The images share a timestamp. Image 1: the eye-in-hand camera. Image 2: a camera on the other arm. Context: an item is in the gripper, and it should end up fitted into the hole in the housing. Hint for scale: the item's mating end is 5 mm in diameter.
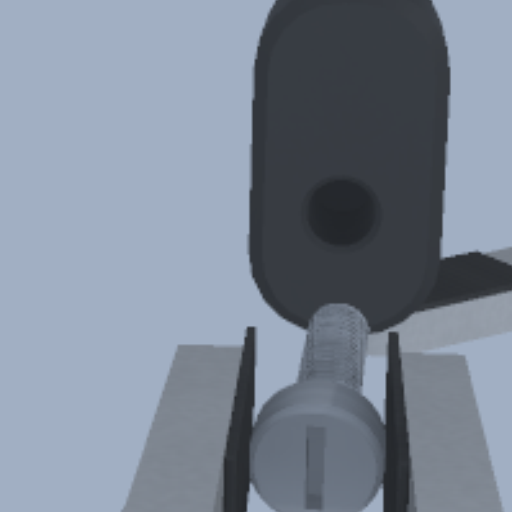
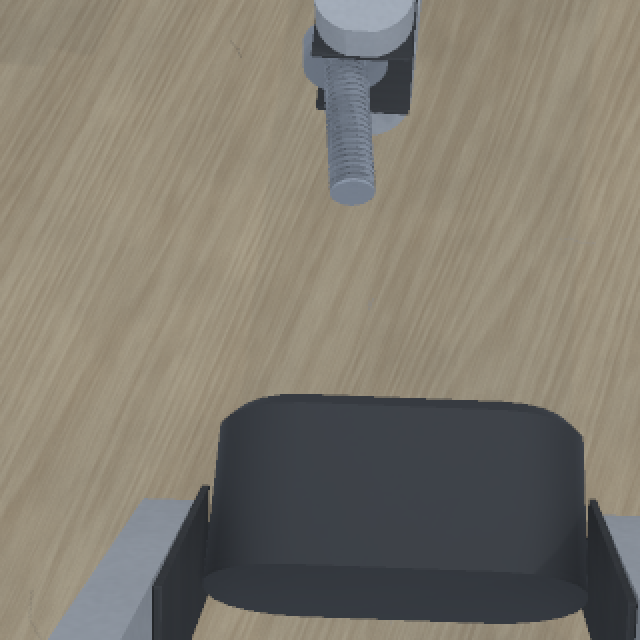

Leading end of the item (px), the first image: (338, 329)
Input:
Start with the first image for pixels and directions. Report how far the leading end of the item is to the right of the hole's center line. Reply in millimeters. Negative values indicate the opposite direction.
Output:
0.3
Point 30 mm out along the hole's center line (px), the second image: (370, 166)
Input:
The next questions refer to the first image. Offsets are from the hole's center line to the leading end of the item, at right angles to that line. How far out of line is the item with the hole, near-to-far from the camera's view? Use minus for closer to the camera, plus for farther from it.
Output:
+1.7 mm
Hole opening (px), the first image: (341, 215)
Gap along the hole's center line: 26.3 mm
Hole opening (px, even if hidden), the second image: (354, 429)
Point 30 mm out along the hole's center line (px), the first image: (334, 325)
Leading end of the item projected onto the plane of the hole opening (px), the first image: (343, 231)
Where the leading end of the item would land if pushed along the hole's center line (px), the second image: (337, 427)
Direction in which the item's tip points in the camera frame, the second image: [0.07, 0.85, -0.52]
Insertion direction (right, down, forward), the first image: [0.01, -0.22, 0.98]
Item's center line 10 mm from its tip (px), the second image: (348, 118)
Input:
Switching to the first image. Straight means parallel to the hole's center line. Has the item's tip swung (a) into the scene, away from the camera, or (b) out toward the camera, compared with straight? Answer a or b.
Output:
b
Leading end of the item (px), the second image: (352, 193)
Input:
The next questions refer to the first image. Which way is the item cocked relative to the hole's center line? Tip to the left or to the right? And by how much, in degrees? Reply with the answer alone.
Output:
Right, 3.1°
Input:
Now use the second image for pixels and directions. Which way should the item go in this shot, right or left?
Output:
It should go right.
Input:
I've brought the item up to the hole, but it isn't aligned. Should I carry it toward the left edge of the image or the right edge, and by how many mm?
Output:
The right edge, 1.7 mm
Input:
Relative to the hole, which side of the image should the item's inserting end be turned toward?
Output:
Left
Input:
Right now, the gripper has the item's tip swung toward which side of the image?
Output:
Right
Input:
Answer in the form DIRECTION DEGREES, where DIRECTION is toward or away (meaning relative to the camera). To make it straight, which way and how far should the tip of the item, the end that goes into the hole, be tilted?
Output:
away 3.4
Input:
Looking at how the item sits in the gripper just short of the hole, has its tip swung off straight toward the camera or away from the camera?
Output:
Its tip has swung 3.4° toward the camera.
